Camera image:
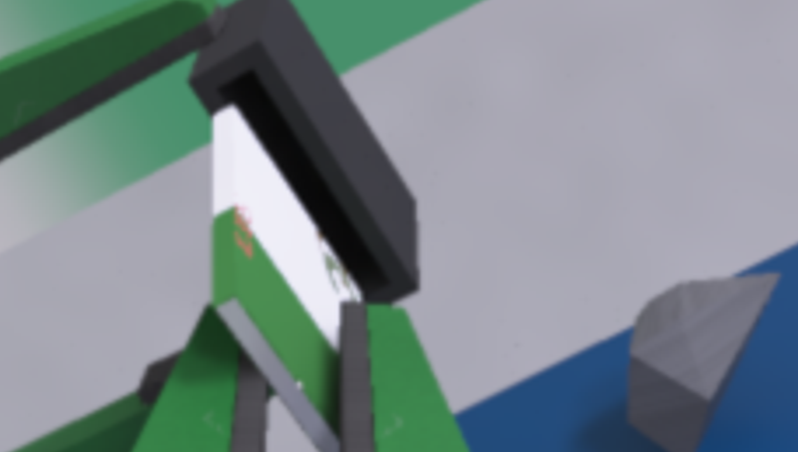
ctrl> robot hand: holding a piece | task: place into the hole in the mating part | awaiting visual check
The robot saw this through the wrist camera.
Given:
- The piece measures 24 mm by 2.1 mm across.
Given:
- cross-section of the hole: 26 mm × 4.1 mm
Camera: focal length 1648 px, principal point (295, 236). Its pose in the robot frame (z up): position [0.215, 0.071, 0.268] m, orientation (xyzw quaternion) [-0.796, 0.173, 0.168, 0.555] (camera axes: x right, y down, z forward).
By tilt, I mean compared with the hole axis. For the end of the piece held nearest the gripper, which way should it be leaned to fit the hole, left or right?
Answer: left
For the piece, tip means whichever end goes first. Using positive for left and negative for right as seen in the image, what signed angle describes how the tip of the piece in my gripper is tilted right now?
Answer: 6°
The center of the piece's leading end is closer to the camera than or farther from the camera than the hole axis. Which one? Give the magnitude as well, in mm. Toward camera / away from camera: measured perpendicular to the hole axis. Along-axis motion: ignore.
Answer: 0 mm
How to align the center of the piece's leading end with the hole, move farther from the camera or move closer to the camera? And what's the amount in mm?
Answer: 0 mm
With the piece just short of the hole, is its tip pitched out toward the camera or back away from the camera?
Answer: Out toward the camera
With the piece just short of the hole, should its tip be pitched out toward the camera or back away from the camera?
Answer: Back away from the camera
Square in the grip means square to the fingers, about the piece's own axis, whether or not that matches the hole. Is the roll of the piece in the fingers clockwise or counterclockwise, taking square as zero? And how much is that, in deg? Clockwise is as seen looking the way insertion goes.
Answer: Counterclockwise, 31°
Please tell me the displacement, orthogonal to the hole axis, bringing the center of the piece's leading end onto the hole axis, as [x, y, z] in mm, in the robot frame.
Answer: [1.3, -0.2, -0.4]
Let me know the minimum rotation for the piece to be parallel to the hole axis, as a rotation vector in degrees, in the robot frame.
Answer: [-9, 2, -1]
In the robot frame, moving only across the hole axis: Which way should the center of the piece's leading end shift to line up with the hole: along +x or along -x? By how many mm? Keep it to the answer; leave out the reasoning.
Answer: +x, 1 mm
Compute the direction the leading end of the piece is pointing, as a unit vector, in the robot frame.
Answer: [0.14, 0.98, 0.16]
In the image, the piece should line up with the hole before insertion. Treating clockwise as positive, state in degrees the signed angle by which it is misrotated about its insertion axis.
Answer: +2°
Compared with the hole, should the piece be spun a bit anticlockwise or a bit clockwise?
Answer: anticlockwise
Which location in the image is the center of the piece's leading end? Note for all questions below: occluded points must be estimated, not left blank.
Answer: (288, 207)
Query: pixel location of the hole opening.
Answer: (305, 188)
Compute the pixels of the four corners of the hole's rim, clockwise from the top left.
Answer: (215, 88), (252, 67), (391, 283), (356, 302)
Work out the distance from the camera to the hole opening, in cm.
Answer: 16.1 cm
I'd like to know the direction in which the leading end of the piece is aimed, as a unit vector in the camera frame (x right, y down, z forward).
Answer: [-0.04, -0.51, 0.86]
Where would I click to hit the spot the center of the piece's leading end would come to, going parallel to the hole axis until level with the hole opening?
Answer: (291, 190)
